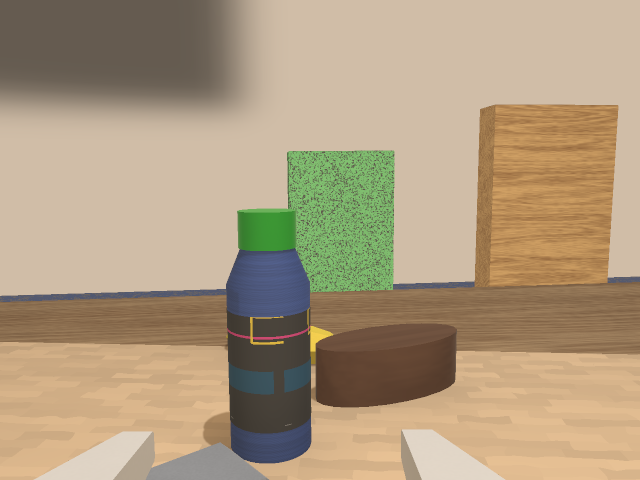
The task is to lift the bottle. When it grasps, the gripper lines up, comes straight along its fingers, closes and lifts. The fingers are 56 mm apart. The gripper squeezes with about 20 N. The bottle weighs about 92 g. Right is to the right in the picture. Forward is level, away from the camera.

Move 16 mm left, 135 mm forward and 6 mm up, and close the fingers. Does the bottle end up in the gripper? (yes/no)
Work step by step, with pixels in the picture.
Open fingertips: (208, 289) and (325, 288)
Their height above the table: 80 mm
Way in: clear.
The fingers overlap it by 16 mm from their tips.
Width at the pads: 38 mm
Once gripped, the pads press on it about 10° from head-on.
Weight: about 92 g
Center of mass: (269, 341)
The pads can hold that.
Answer: yes
